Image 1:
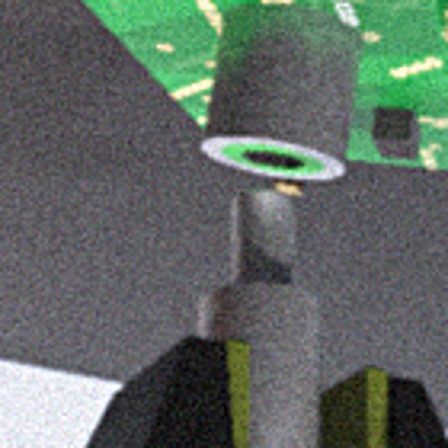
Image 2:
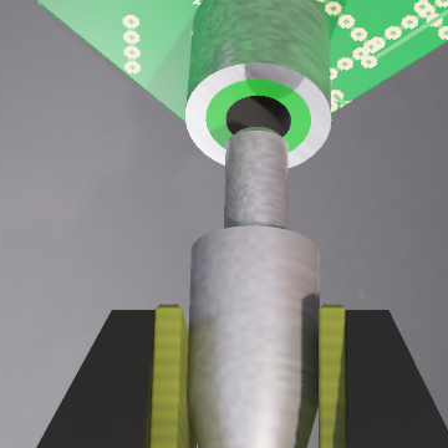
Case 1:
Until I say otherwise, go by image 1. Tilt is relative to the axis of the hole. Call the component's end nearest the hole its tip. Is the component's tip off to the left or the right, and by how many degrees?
The left, 7°
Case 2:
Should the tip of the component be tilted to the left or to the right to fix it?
The tip should be tilted to the right.
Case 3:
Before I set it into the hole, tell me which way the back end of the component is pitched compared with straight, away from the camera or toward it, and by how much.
Toward the camera by 16°
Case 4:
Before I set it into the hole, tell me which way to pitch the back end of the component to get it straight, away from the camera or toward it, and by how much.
Away from the camera by 16°
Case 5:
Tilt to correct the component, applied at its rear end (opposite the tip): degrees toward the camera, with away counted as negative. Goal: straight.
-16°
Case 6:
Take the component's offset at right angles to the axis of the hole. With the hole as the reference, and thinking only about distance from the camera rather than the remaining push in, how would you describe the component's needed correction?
Closer to the camera
